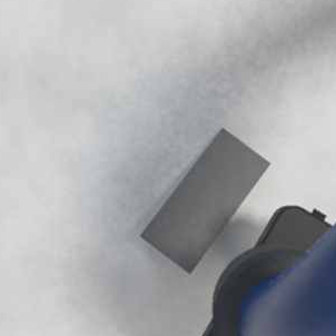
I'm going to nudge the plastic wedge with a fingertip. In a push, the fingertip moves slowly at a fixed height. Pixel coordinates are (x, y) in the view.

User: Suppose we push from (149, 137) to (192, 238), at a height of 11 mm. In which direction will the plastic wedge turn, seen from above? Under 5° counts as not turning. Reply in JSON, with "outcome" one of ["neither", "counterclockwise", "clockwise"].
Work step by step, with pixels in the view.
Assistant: In the view, it goes mostly down.
The center of mass is at (195, 213).
The push's line passes left of the center of mass.
Pushing down, left of the center of mass, turns it counterclockwise.
Answer: {"outcome": "counterclockwise"}
